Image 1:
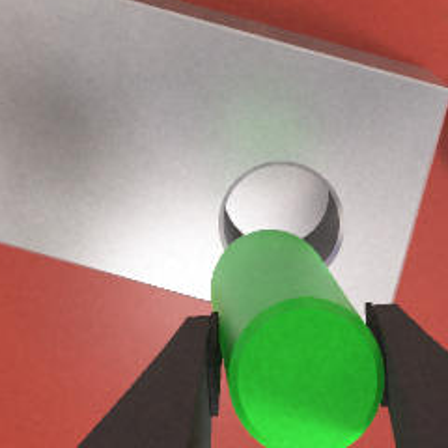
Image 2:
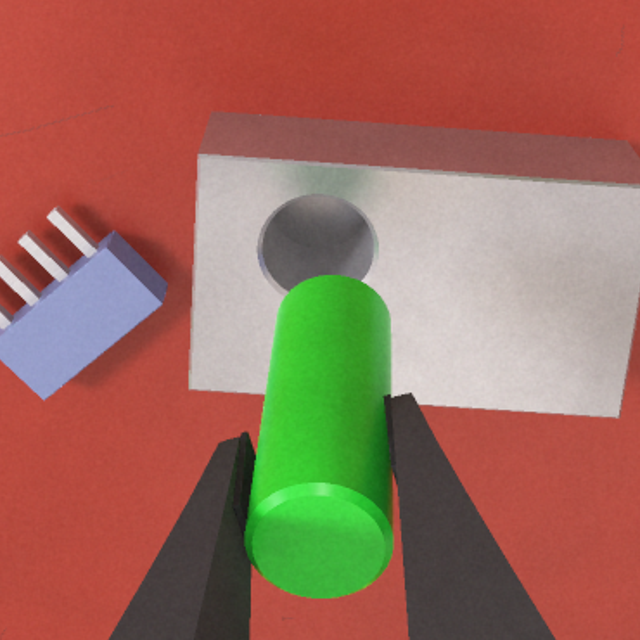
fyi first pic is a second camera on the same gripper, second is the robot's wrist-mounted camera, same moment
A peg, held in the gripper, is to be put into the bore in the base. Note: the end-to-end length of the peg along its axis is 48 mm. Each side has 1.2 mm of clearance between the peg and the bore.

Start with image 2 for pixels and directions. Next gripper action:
Tilt the peg's rear end 2° right and 6° closer to the camera, pivoting on its leading end. Shift the peg 2.8 mm left and 2.2 mm farther from the camera. Then push it straight in.
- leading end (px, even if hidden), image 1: (269, 288)
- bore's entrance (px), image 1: (281, 224)
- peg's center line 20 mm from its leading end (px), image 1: (282, 320)
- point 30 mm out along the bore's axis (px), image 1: (289, 275)
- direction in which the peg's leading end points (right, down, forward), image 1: [-0.03, 0.09, 1.00]
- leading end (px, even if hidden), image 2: (333, 321)
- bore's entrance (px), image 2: (318, 250)
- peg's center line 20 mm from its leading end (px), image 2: (328, 400)
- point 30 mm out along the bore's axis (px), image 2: (315, 329)
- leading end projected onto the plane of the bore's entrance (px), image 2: (333, 239)
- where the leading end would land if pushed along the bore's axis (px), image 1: (263, 233)
